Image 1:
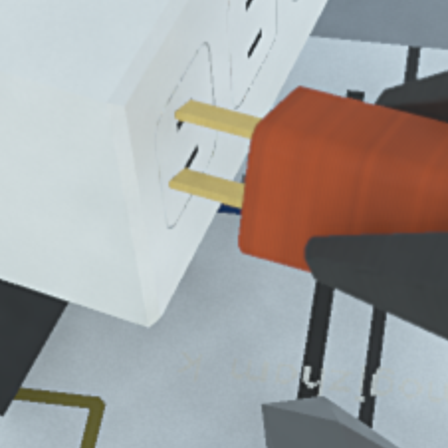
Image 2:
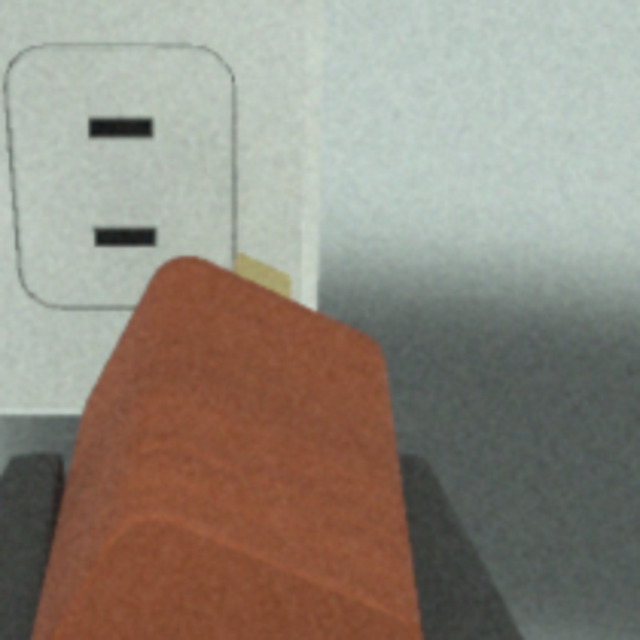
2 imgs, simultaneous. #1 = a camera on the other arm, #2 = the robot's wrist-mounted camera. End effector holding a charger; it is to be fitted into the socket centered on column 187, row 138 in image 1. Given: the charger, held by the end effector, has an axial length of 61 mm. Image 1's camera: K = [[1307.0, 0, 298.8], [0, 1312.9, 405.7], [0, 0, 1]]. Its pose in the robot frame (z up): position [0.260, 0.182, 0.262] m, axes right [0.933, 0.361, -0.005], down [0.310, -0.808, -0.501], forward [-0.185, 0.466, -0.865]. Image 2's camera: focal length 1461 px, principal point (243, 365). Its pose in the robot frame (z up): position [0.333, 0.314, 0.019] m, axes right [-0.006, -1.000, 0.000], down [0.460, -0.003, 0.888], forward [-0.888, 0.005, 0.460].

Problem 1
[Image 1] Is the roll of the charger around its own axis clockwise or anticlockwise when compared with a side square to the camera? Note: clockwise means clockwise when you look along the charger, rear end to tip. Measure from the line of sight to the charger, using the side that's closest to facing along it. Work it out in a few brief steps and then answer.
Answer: Across its tip, its midline runs from (174, 181) to (181, 104)
Square to the camera, that would run from (168, 183) to (187, 102)
So it's rolled about 25° anticlockwise
So: anticlockwise
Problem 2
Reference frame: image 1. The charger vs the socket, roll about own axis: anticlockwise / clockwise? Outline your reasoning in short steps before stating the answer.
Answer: Across its tip, its midline runs from (174, 181) to (181, 104)
Matched to the socket, that would run from (182, 170) to (173, 114)
So it's rolled about 27° clockwise
So: clockwise
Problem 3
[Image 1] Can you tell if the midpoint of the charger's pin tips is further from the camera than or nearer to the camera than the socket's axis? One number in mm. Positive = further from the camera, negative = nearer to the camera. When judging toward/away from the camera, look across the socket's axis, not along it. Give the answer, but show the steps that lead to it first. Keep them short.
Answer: Image 1: tip at (177, 143), socket at (187, 138)
Image 2: tip at (235, 313), socket at (123, 183)
Let g be the gap along the axis, d the offset away from image 1's camera, and s the offset downward in image 1
s ≈ 1.4 mm
In image 1 it looks -1.4 mm out along the axis: 0.95 g + 0.32 d = -1.4
In image 2 it looks 15.4 mm across the axis (right is positive): -0.79 d + 0.61 s = 15.4
Solving: g = 4.7 mm, d = -18.4 mm
So: -18.4
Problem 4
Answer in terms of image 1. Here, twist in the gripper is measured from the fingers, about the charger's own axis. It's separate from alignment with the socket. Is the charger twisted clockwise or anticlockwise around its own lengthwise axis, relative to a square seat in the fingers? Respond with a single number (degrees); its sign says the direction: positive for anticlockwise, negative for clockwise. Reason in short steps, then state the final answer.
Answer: Across its tip, its midline runs from (174, 181) to (181, 104)
Square in the fingers, that would run from (182, 170) to (173, 114)
So it's rolled about 27° clockwise
So: -27
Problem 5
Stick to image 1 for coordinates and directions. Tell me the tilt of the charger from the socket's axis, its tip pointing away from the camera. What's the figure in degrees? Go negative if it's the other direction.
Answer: 1
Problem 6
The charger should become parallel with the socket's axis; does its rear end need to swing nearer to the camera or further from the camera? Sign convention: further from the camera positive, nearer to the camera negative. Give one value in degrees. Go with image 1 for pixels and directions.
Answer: 1
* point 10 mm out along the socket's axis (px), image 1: (237, 152)
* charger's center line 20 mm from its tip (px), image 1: (286, 172)
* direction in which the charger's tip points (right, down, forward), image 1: [-0.94, -0.29, 0.20]
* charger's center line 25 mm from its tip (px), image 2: (229, 429)
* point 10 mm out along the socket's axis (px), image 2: (115, 216)
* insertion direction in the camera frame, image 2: [0.01, -0.46, 0.89]
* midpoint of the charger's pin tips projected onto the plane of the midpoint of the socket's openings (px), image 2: (236, 295)
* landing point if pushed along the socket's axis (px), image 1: (152, 136)
